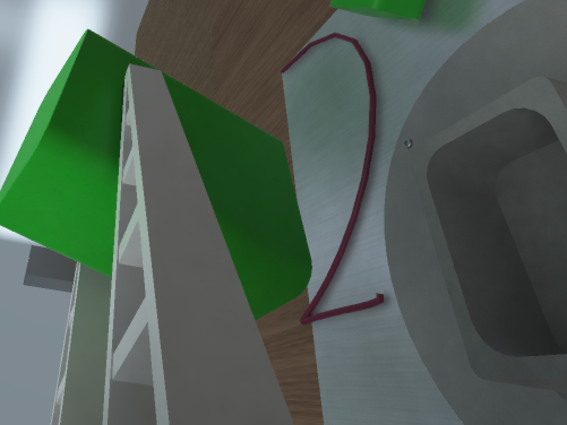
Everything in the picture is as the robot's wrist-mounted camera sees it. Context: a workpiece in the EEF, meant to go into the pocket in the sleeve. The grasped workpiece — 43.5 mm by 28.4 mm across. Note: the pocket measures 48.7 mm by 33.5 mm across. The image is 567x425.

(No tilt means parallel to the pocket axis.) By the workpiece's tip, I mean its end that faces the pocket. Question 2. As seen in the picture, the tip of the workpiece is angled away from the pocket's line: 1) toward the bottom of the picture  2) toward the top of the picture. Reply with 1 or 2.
1
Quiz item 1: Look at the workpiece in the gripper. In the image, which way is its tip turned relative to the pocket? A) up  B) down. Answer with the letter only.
B
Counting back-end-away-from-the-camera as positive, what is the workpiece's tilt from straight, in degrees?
-8 degrees
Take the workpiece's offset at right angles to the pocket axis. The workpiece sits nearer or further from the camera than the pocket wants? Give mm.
Further, 17.0 mm.
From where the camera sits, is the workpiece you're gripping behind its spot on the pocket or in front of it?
Behind
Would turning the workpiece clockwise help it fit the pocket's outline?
Yes.
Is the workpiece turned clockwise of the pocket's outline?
No.
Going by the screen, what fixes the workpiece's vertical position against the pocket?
Bring it higher
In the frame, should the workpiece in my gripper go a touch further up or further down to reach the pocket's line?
up
